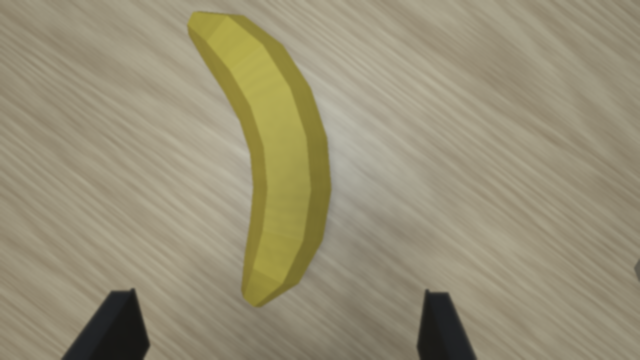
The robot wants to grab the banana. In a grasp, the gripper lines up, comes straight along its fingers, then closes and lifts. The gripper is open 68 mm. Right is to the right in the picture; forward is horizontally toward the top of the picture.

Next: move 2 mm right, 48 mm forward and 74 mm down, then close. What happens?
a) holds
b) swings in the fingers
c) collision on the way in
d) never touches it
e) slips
a
